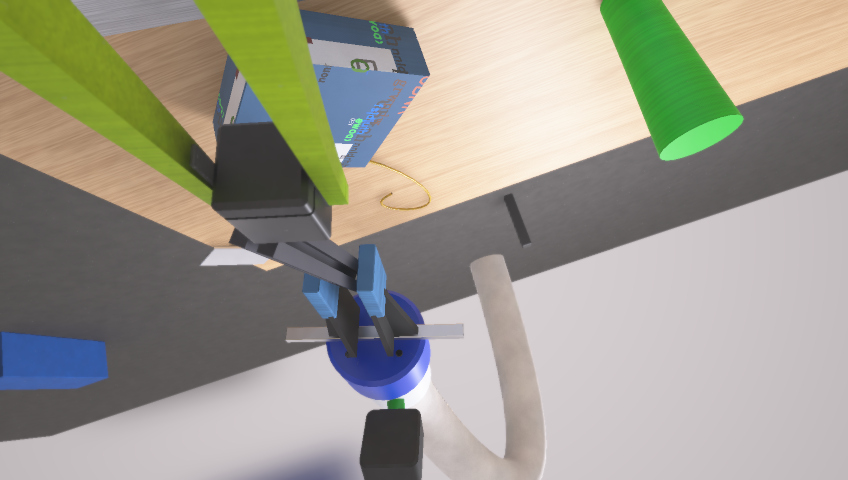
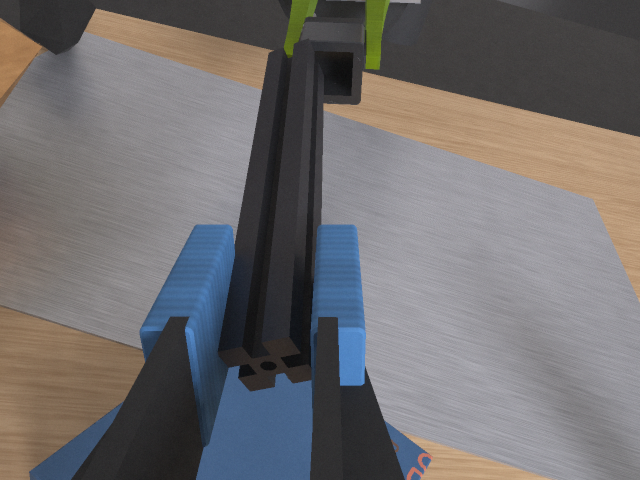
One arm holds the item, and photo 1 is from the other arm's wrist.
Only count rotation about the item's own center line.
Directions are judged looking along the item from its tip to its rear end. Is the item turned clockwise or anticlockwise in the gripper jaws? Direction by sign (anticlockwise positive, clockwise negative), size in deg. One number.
-20
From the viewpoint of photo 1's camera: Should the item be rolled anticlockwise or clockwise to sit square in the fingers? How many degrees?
20° anticlockwise
